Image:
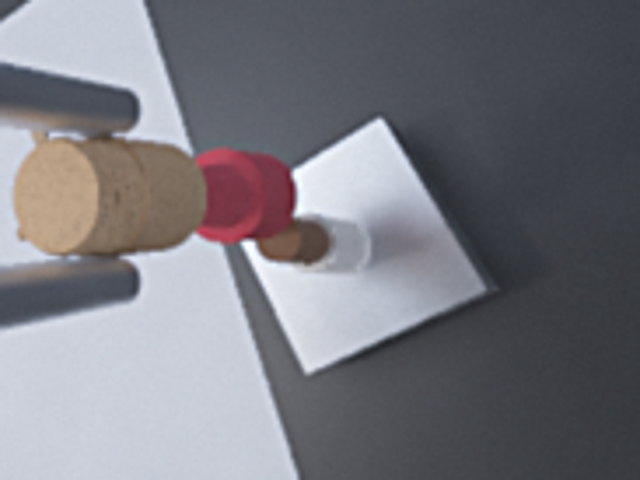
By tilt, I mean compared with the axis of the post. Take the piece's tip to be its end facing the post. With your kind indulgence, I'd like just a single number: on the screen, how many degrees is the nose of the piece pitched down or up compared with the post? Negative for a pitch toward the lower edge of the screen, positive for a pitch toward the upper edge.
+6°

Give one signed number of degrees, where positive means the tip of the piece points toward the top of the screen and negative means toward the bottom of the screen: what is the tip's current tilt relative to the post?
6

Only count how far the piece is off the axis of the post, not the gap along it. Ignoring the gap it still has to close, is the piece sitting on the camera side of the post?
No

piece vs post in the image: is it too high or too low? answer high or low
high

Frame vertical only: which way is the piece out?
Toward the top
